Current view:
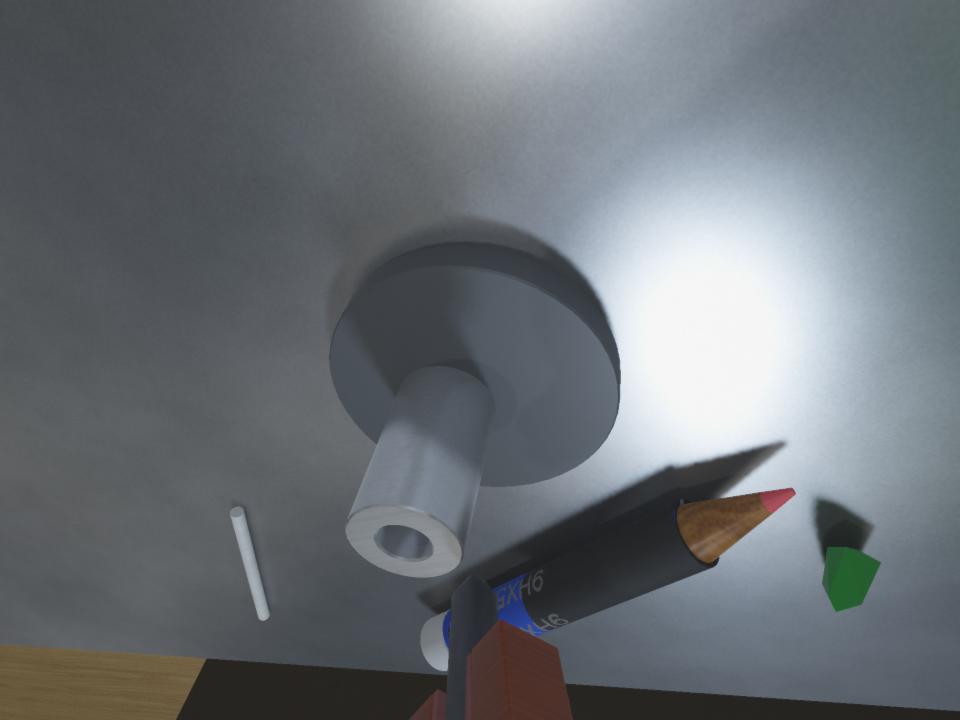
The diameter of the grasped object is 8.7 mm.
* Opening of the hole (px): [403, 543]
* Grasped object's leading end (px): [474, 581]
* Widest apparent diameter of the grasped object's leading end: 16 px
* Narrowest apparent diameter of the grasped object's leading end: 13 px
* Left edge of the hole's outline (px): [376, 536]
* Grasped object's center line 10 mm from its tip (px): [474, 620]
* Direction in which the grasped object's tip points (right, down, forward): [0.00, -0.41, 0.91]
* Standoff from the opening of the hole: 2.0 mm
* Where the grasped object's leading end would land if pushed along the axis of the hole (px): [476, 571]
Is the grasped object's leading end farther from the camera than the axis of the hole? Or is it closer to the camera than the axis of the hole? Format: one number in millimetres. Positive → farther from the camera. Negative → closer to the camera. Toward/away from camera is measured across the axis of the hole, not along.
+3.1
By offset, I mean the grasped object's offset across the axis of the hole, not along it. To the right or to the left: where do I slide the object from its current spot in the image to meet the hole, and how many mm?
To the left, 15.2 mm
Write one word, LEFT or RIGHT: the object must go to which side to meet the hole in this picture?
LEFT
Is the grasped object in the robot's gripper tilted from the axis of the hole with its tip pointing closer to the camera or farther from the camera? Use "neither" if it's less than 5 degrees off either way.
Farther
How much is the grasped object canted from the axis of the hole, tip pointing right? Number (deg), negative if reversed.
-7
